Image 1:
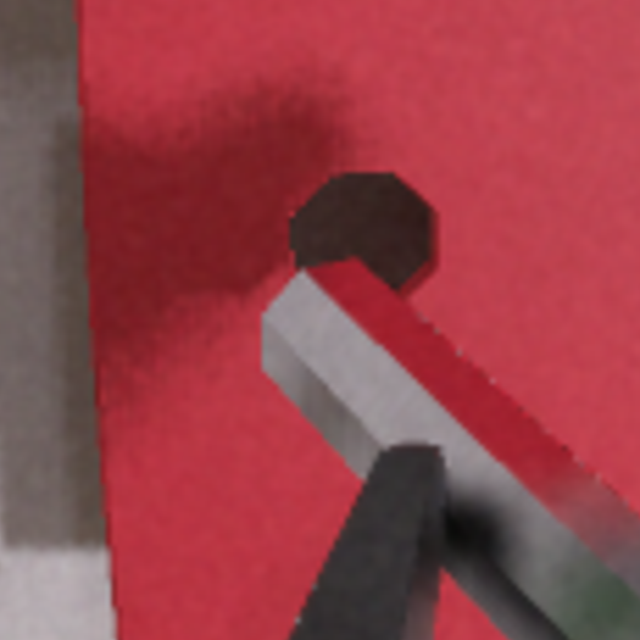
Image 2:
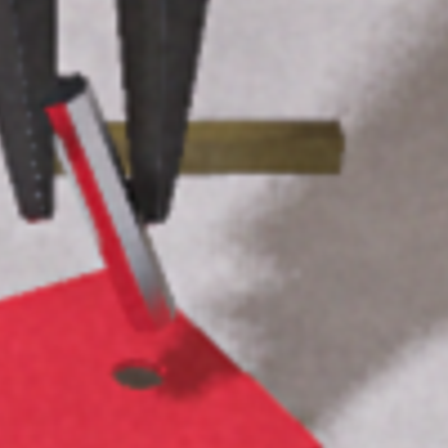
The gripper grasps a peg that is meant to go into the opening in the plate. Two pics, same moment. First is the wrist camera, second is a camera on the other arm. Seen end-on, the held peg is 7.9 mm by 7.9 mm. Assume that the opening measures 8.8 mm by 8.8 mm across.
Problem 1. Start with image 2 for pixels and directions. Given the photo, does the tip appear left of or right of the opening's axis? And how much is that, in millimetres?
right, 2 mm

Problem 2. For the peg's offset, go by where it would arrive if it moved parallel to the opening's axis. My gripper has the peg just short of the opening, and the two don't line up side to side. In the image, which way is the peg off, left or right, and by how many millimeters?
Right, 2 mm

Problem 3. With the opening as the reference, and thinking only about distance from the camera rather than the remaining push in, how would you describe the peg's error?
Further from the camera than the target

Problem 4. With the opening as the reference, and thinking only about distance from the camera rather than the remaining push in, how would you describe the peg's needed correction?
Closer to the camera

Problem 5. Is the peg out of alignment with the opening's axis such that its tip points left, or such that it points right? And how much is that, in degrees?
right, 19 deg

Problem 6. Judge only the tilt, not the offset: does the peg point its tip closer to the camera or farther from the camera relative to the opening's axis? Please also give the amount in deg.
farther, 7 deg

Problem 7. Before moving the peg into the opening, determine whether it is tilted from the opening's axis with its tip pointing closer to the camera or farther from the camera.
farther
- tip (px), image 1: [328, 328]
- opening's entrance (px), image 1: [364, 243]
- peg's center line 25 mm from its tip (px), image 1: [566, 566]
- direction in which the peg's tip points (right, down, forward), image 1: [-0.57, -0.31, 0.76]
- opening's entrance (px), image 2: [138, 373]
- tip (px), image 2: [153, 316]
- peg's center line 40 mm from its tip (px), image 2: [79, 130]
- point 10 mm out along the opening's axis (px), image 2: [141, 325]
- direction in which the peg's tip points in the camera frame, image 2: [0.38, 0.69, 0.62]
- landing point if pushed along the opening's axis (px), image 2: [149, 365]
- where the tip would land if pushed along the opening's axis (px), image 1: [315, 262]
